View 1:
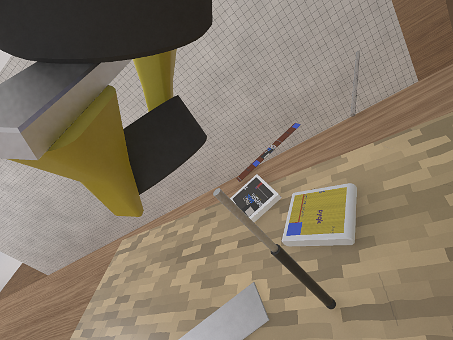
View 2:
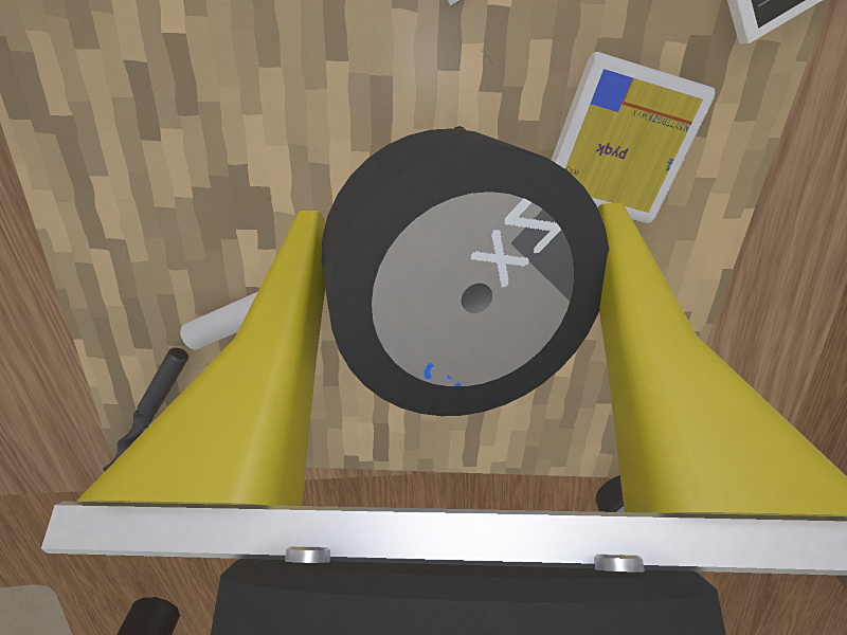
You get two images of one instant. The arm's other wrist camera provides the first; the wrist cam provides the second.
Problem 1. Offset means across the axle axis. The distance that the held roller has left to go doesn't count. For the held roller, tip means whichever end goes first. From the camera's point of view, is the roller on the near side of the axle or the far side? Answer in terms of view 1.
The near side.

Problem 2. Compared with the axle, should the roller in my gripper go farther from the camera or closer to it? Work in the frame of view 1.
It should go farther from the camera.

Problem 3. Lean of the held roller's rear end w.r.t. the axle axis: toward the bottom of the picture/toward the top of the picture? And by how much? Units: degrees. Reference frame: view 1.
up, 9 degrees

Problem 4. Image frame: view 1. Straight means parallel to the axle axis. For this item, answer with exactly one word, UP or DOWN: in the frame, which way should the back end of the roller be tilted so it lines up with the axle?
DOWN

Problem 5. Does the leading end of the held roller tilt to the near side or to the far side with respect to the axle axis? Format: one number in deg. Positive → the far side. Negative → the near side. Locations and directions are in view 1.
-11

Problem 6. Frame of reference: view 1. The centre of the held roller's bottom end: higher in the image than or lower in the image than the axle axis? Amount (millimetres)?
lower, 8.4 mm

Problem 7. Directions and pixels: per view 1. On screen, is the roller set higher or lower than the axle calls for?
lower
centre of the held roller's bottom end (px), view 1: (164, 168)
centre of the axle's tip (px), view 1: (216, 191)
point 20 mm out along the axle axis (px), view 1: (190, 165)
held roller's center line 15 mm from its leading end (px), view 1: (140, 138)
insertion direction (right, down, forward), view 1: [0.61, 0.65, 0.46]
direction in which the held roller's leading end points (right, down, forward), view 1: [0.56, 0.79, 0.27]
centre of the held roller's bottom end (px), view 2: (441, 253)
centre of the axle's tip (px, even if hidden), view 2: (493, 207)
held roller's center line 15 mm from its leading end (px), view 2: (466, 285)
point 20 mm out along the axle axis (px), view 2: (505, 232)
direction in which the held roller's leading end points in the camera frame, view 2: [-0.24, -0.45, 0.86]
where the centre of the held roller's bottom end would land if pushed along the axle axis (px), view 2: (437, 209)
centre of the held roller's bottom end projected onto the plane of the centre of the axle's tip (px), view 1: (212, 212)
